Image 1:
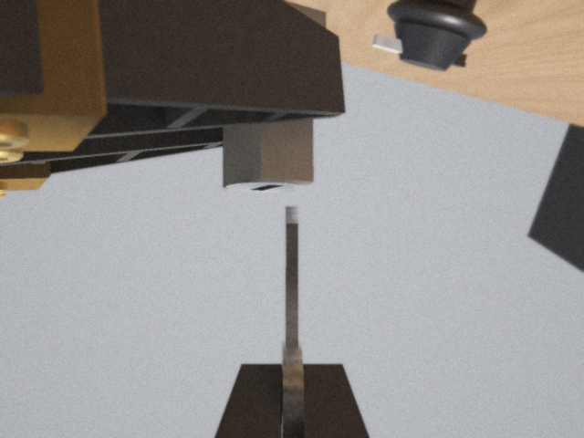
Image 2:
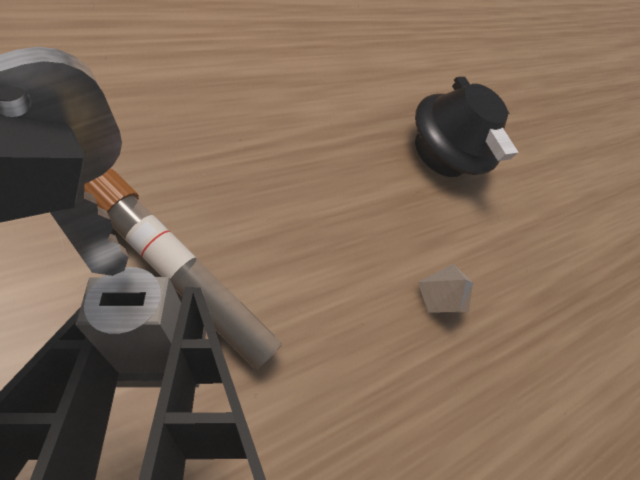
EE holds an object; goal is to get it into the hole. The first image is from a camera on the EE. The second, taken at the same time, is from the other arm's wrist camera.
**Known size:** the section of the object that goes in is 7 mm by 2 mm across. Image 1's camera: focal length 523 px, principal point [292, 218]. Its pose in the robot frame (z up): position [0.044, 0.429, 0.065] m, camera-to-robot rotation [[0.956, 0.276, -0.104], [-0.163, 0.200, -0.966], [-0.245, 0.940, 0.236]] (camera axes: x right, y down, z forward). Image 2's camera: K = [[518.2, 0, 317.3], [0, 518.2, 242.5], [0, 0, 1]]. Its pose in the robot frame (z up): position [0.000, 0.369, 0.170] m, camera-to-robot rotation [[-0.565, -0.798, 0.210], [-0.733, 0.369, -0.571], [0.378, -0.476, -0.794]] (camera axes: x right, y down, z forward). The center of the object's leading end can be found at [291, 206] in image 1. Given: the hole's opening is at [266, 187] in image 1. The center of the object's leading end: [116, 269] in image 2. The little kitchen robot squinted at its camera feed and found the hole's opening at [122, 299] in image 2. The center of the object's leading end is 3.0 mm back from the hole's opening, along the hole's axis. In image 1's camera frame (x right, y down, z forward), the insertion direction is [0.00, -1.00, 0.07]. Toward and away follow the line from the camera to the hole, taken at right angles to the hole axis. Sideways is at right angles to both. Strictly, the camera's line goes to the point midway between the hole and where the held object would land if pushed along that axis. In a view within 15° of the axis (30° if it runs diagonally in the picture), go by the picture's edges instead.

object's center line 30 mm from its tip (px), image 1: [291, 391]
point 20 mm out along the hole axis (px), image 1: [265, 310]
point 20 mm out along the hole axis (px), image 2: [78, 231]
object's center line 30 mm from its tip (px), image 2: [39, 143]
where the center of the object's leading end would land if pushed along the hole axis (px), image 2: [122, 278]
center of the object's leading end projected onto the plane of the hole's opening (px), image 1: [291, 188]
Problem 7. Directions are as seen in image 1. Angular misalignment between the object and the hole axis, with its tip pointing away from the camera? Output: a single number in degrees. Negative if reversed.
0
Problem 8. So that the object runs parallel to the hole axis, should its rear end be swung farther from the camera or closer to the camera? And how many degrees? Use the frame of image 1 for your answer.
0°
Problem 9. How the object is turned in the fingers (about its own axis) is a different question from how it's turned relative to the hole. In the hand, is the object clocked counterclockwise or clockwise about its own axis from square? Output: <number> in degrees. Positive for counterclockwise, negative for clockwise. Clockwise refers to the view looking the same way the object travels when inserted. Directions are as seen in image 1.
-2
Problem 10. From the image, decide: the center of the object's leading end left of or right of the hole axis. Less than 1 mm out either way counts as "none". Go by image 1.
right
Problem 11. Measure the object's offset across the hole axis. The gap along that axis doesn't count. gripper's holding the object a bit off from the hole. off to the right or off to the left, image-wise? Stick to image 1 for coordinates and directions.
to the right
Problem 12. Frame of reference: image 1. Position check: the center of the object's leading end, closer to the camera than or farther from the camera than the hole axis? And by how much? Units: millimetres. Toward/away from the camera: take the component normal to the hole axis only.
farther, 1 mm
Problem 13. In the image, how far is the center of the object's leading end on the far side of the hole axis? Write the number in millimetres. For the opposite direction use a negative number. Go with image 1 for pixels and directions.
1
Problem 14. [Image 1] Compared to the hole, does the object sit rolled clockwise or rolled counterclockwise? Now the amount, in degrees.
counterclockwise, 29°
